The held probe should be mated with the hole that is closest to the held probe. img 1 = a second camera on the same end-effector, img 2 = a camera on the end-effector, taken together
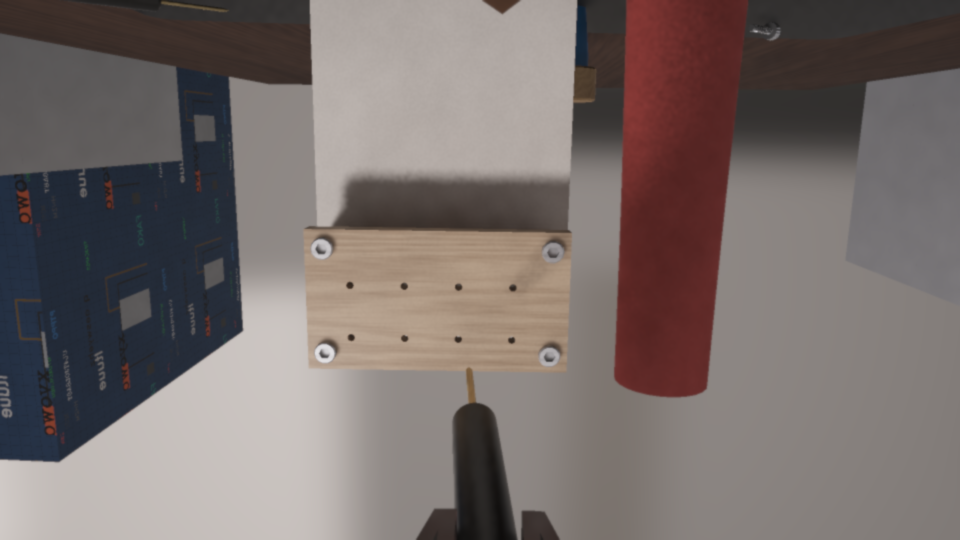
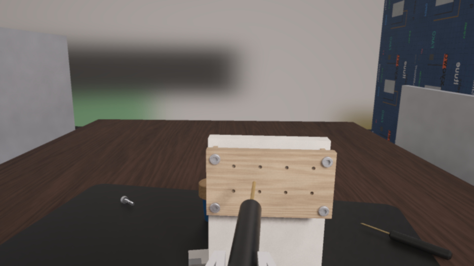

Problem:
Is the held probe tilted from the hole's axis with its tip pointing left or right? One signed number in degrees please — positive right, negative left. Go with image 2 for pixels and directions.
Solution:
+3
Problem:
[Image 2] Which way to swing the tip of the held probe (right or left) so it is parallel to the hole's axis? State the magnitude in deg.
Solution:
3° left
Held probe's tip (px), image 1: (468, 367)
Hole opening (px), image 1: (458, 339)
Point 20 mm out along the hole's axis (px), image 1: (455, 361)
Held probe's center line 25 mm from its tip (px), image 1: (472, 404)
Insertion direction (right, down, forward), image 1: [0.01, -0.20, 0.98]
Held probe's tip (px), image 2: (254, 181)
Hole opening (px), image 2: (260, 167)
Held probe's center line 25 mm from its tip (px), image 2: (251, 199)
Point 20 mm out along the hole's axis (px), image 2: (261, 178)
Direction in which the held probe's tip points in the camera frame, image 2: [0.10, -0.21, 0.97]
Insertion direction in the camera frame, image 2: [0.04, -0.22, 0.98]
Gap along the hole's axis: 24.6 mm
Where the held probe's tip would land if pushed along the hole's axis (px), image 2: (254, 166)
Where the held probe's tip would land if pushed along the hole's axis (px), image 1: (470, 339)
